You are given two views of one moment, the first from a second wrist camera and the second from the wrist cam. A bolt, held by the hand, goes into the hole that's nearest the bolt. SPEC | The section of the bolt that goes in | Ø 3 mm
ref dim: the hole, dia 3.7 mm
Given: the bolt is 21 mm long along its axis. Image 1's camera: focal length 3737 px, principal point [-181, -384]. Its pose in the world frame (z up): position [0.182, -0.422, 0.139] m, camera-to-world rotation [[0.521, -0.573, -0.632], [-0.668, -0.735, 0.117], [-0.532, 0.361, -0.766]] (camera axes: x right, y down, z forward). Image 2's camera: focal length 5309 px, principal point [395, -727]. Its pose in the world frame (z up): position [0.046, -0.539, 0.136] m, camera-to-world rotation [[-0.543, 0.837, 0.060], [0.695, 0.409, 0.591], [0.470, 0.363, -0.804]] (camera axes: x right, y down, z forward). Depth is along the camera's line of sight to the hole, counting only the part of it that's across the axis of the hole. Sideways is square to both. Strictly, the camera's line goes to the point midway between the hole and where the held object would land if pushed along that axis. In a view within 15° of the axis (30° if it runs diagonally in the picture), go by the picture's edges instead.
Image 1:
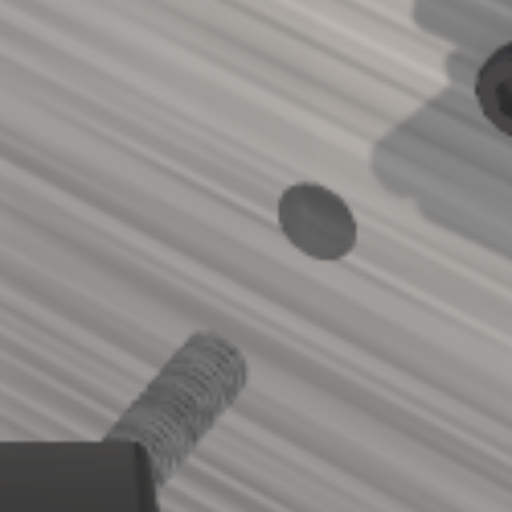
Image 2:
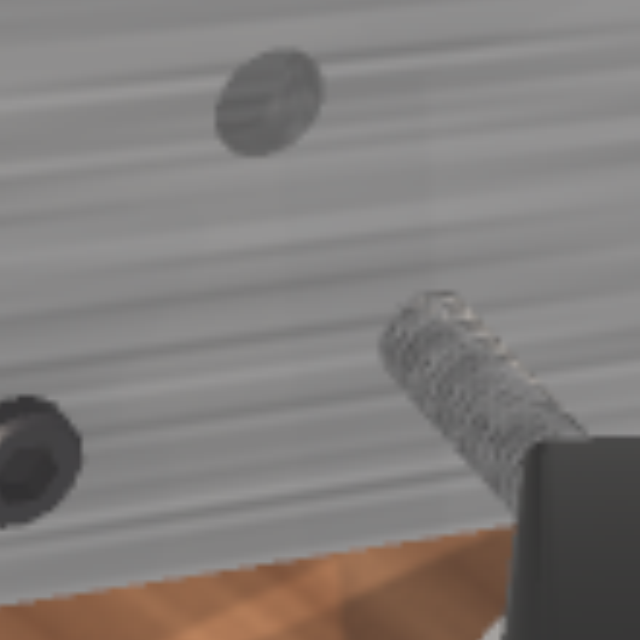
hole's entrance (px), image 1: [316, 221]
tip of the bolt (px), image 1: [216, 362]
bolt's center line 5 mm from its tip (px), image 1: [159, 431]
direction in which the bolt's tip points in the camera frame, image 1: [0.53, -0.38, 0.76]
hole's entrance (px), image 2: [269, 103]
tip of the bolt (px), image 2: [422, 333]
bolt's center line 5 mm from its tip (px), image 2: [508, 427]
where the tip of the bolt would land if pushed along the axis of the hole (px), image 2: [236, 128]
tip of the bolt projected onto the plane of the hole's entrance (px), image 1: [341, 218]
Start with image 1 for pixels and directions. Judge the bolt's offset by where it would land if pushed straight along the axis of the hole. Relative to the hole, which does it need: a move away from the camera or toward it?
away
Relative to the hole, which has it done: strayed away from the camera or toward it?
toward
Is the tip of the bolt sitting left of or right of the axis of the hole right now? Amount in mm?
right, 0.7 mm
